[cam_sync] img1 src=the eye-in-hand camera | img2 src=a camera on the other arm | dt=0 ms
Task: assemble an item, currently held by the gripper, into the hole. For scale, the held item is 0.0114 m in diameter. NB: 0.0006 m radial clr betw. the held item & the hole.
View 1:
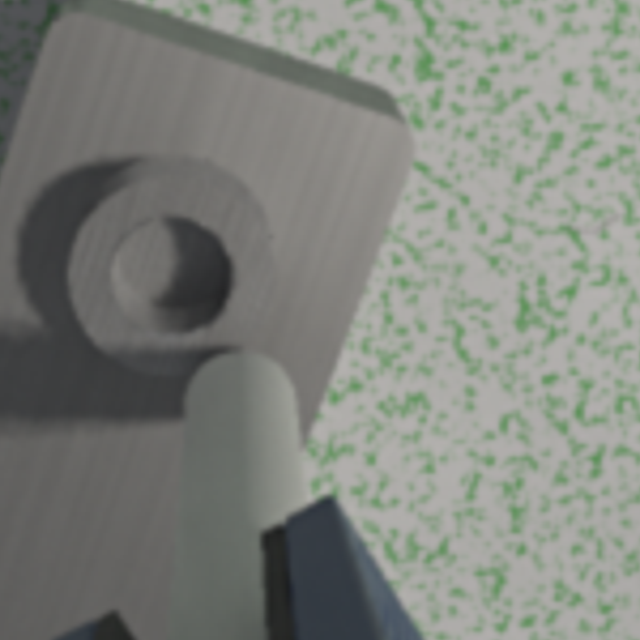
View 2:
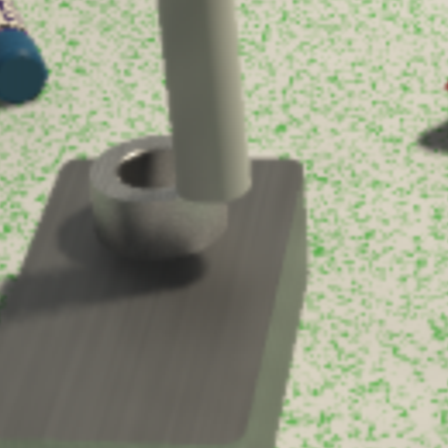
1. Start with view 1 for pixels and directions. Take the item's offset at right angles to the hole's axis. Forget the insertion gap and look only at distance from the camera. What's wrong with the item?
Too far from the camera.

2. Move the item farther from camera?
No

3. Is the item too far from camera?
Yes

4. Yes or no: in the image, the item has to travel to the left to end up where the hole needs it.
Yes

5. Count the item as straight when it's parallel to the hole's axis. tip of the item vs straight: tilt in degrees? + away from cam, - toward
+3°

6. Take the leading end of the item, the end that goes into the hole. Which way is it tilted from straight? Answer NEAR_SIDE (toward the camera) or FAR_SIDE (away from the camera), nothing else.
FAR_SIDE

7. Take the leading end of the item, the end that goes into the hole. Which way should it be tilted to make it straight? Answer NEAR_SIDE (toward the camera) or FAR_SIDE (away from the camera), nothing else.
NEAR_SIDE
